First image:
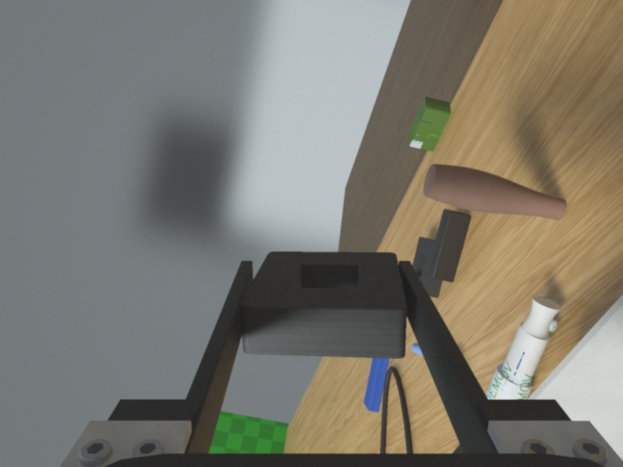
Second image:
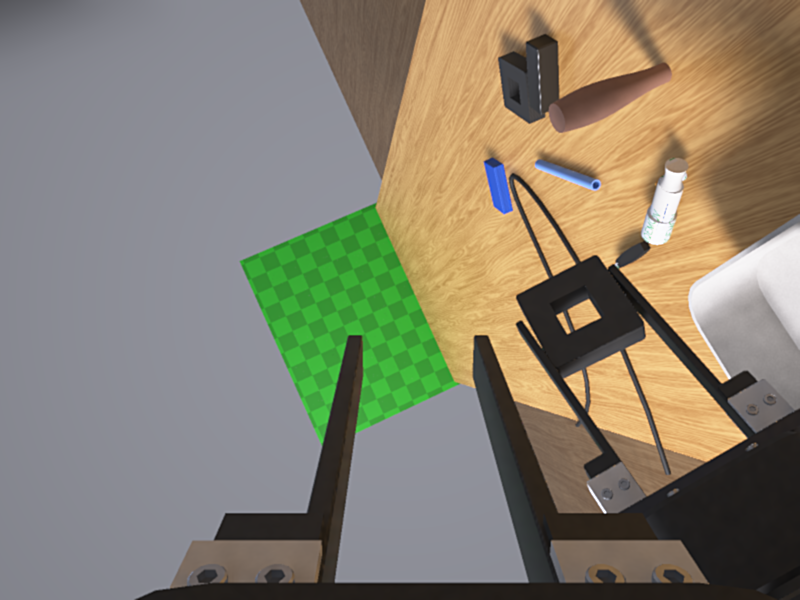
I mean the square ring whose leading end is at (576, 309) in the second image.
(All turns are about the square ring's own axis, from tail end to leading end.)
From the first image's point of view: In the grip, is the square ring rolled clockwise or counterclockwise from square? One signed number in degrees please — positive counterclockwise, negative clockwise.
-6
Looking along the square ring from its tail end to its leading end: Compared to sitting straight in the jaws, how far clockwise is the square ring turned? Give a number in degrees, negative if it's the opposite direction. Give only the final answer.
-6
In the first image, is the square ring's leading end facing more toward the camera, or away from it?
toward
